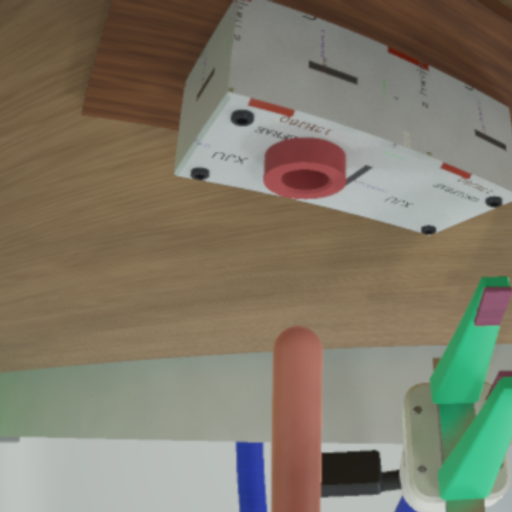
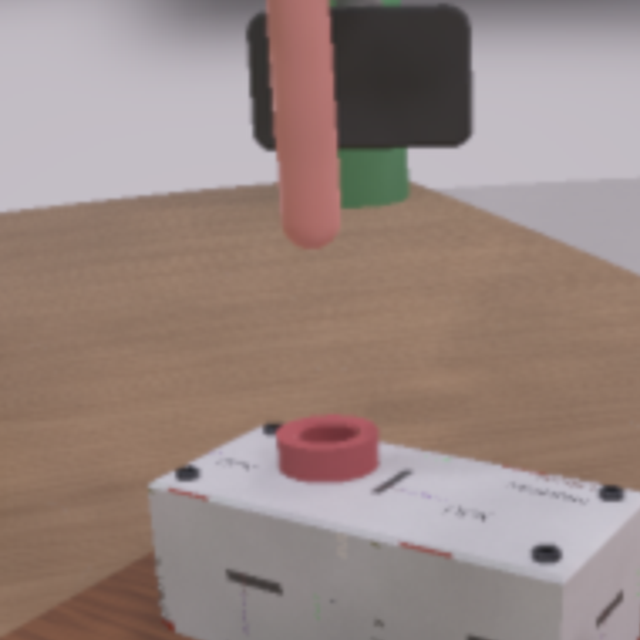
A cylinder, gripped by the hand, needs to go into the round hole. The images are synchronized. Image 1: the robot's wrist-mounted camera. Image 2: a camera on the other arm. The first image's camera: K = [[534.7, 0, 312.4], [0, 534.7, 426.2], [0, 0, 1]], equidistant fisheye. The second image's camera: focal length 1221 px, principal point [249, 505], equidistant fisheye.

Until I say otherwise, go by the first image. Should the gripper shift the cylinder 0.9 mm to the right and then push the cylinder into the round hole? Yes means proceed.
Yes. It's already straight, so go ahead.
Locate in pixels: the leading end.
[298, 326]
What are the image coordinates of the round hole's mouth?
[304, 182]
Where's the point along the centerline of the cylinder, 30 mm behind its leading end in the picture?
[296, 465]
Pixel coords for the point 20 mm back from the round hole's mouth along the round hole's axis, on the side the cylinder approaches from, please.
[303, 261]
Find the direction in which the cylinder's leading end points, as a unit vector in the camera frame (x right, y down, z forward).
[0.01, -1.00, 0.02]
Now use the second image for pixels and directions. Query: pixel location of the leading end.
[312, 248]
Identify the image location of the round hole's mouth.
[327, 431]
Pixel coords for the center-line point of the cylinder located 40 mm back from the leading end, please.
[298, 26]
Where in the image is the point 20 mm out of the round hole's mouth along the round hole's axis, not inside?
[322, 328]
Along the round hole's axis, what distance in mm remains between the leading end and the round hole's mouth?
35.1 mm
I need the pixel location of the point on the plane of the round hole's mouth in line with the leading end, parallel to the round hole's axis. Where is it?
[322, 431]
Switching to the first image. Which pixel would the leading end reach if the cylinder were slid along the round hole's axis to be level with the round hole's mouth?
[300, 182]
